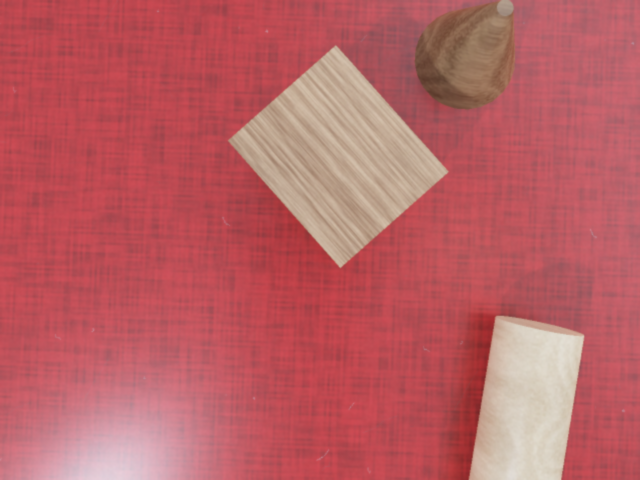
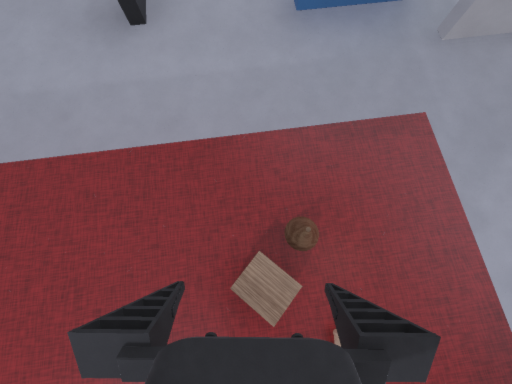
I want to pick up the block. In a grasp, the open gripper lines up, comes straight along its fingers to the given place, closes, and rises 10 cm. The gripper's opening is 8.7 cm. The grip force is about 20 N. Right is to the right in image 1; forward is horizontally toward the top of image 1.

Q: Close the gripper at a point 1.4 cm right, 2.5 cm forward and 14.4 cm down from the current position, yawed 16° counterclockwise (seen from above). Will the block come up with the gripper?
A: No.
